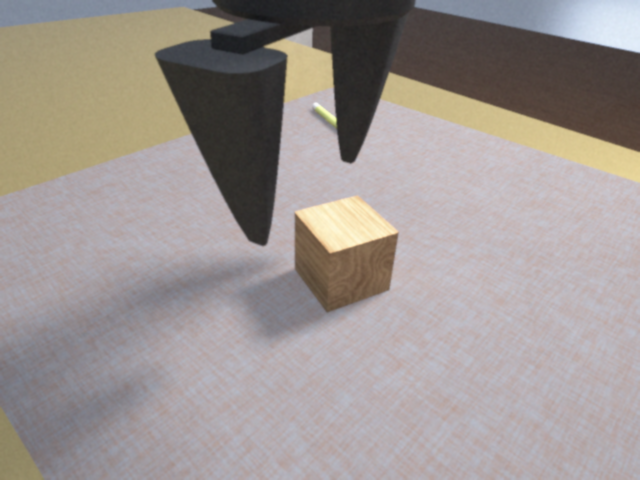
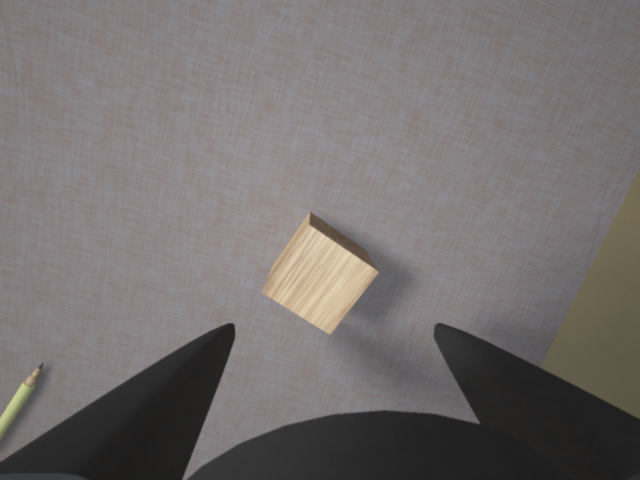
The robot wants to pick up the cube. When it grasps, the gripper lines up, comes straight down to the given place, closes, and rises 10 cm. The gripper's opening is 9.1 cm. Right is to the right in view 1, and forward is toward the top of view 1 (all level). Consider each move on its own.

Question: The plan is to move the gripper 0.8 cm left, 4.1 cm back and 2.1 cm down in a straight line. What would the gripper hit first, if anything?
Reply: The cube

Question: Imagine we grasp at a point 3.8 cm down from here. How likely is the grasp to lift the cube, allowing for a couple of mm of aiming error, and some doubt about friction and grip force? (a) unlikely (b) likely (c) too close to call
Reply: a

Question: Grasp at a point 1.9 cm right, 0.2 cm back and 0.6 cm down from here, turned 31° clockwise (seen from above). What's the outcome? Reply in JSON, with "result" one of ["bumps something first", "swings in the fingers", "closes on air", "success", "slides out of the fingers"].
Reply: {"result": "closes on air"}
